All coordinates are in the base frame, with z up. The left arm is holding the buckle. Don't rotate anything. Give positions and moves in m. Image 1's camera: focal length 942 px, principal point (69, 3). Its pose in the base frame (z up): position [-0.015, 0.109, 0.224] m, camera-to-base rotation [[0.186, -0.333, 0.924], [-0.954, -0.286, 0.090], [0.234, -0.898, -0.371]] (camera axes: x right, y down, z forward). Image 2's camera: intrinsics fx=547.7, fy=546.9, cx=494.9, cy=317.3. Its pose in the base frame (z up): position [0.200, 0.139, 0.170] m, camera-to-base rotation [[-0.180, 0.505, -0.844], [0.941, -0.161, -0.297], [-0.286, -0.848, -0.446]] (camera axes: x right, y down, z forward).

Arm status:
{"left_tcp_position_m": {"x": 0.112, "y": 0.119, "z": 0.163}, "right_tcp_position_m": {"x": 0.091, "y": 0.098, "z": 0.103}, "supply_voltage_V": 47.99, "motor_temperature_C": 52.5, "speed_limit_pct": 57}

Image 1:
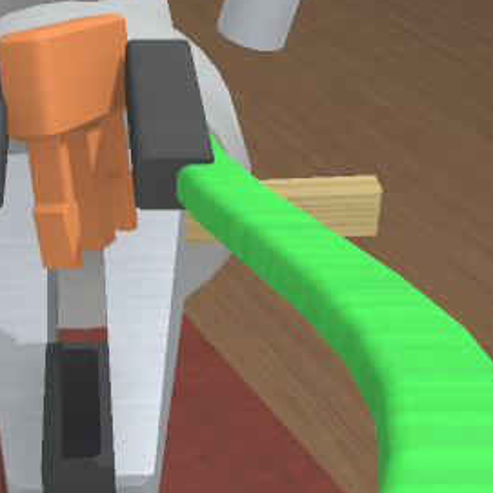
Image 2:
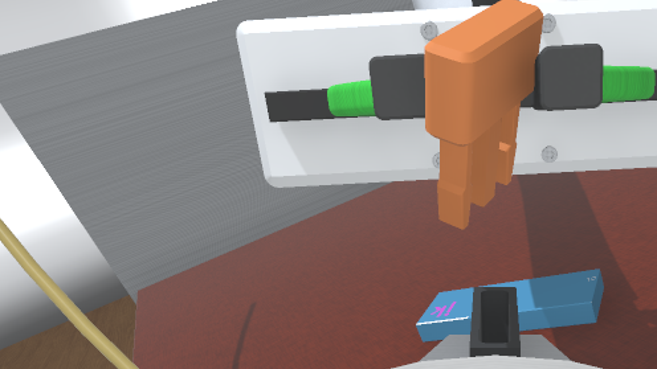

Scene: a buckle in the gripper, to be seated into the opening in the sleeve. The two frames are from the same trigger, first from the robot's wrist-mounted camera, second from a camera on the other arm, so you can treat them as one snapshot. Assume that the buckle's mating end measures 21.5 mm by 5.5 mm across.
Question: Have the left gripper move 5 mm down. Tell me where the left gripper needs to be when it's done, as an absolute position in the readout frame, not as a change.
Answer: {"x": 0.112, "y": 0.119, "z": 0.158}

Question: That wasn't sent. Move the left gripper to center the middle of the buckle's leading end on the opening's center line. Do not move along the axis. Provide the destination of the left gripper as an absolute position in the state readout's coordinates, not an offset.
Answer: {"x": 0.111, "y": 0.122, "z": 0.162}
